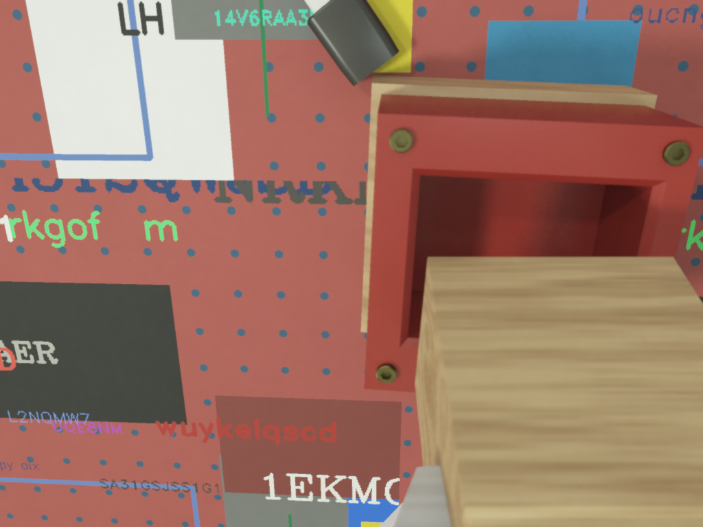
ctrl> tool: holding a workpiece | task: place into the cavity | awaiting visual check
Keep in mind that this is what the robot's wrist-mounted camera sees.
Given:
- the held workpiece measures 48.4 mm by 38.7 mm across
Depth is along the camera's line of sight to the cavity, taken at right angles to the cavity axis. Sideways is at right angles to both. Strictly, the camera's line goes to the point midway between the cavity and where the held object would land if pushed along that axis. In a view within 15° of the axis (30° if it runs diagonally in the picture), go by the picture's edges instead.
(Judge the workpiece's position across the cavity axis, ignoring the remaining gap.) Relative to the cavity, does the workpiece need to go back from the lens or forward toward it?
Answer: Forward toward the lens, 6 mm.
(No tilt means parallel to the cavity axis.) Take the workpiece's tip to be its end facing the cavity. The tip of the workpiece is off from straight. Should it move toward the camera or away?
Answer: away
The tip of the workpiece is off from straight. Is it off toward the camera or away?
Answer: toward
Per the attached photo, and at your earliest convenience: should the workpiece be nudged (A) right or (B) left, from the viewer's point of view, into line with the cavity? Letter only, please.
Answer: A
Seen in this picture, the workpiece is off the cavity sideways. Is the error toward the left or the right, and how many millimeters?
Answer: Toward the left, 4 mm
